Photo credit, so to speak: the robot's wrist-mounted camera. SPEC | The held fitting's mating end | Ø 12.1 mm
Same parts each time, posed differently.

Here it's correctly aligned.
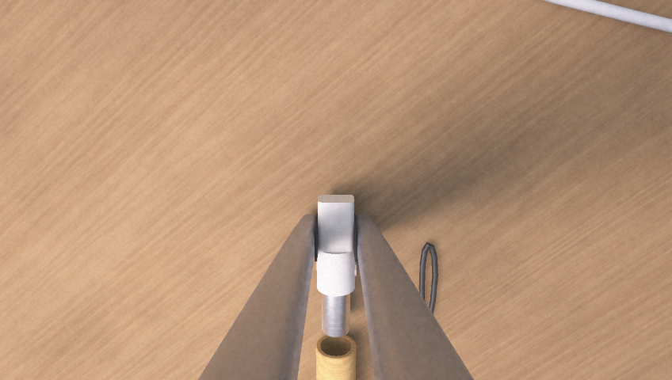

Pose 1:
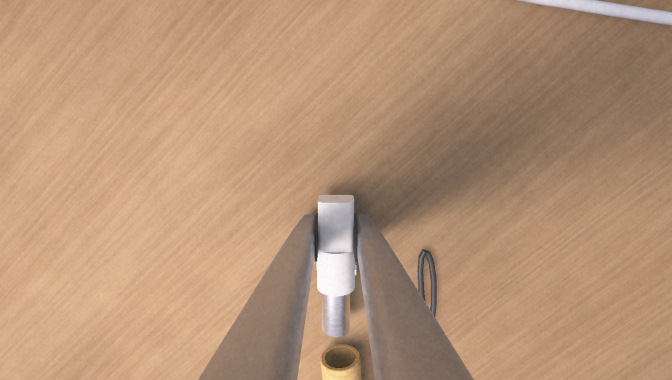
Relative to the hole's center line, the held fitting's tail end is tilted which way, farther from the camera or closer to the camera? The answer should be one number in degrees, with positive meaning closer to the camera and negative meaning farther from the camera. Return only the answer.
0

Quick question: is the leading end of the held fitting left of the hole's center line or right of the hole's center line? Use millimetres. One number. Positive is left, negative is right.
+1

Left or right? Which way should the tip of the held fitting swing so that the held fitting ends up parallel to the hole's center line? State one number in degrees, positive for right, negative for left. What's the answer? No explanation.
+4
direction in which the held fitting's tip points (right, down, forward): [0.00, 0.97, 0.24]

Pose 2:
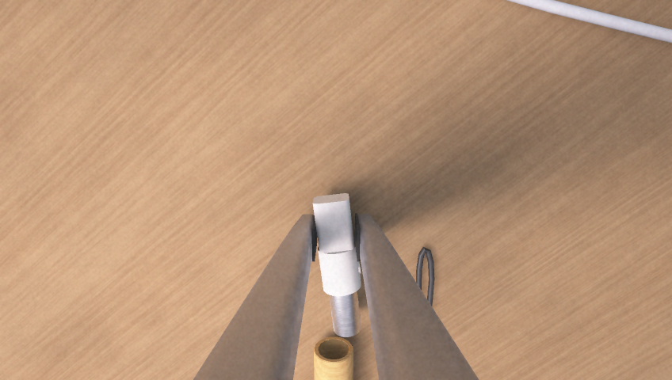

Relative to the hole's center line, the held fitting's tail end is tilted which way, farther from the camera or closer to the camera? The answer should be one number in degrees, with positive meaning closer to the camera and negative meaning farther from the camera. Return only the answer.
0

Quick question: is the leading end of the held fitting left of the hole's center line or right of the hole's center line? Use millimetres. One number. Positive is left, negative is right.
-6

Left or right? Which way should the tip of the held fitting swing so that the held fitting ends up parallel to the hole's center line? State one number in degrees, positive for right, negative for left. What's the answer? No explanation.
-7
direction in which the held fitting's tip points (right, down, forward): [0.12, 0.97, 0.23]

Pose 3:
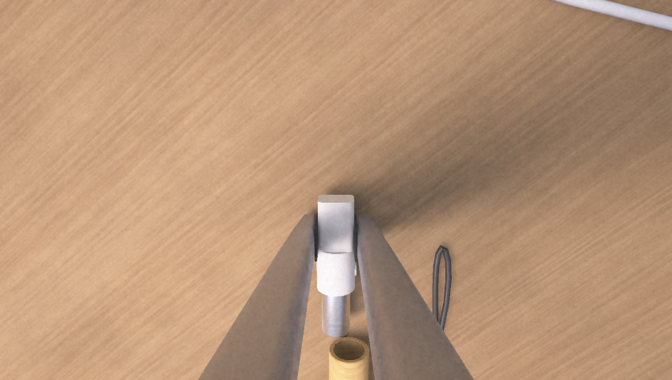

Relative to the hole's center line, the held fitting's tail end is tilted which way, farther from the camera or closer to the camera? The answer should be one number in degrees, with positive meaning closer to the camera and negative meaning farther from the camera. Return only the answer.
0

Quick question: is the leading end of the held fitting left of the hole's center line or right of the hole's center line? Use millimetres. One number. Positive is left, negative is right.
+6

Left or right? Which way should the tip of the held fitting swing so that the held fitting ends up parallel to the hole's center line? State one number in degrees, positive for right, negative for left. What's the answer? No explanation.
0
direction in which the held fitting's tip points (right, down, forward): [0.00, 0.97, 0.24]

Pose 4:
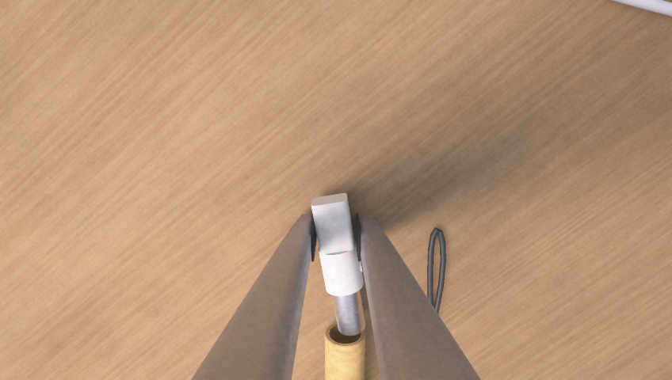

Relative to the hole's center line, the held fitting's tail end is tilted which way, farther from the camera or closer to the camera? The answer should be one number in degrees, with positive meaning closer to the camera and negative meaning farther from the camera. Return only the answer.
+1

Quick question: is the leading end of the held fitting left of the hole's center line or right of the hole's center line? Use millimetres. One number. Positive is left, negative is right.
-3

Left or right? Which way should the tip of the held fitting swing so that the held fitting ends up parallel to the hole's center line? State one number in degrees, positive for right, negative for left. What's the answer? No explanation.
-9
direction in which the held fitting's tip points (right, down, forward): [0.16, 0.95, 0.25]

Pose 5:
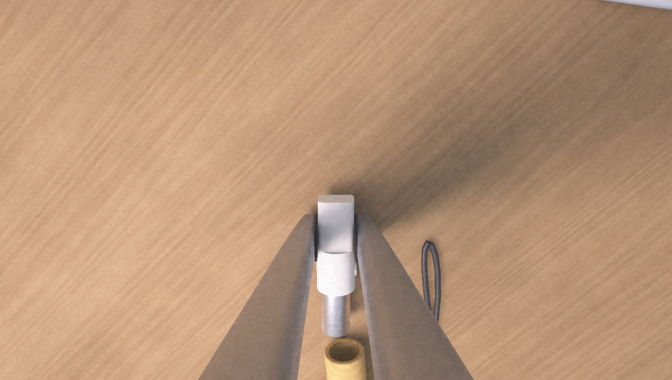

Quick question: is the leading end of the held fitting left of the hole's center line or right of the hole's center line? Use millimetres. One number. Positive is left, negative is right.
+3

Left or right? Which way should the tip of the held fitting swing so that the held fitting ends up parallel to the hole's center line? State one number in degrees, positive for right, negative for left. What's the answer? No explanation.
+5
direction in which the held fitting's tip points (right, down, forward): [0.00, 0.97, 0.24]

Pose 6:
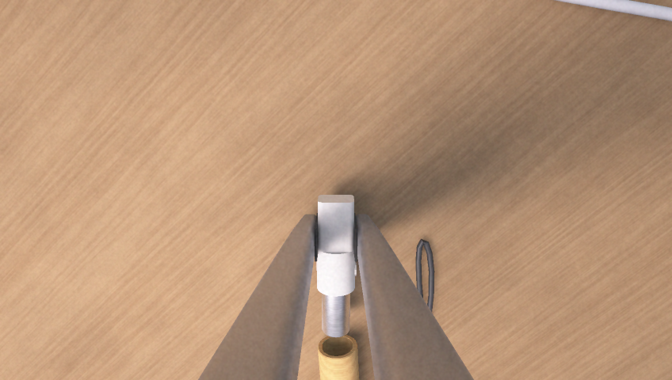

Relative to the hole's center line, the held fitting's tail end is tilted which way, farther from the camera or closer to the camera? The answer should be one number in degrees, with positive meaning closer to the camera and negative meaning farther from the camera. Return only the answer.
0

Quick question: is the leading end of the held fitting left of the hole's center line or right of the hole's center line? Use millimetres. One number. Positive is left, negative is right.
0

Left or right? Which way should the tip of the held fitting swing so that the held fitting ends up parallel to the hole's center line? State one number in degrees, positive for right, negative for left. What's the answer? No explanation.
+3
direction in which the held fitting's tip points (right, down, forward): [0.00, 0.97, 0.24]

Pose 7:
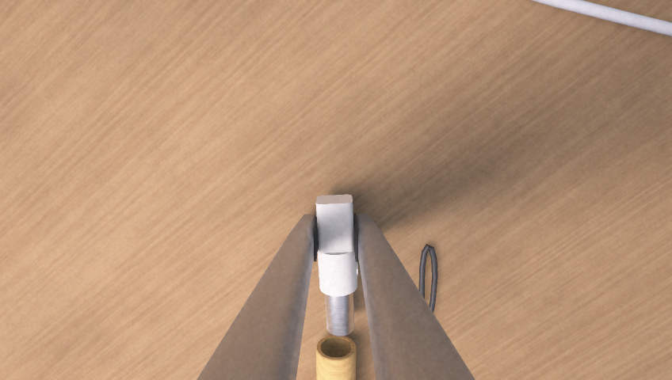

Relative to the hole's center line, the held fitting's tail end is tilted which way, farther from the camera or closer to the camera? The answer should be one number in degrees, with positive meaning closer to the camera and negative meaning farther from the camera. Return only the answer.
+2

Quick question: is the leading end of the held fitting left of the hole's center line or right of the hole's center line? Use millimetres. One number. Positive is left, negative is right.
-2

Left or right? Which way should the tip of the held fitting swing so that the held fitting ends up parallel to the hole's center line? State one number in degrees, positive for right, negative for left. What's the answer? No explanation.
-3
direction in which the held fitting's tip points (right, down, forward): [0.05, 0.96, 0.27]
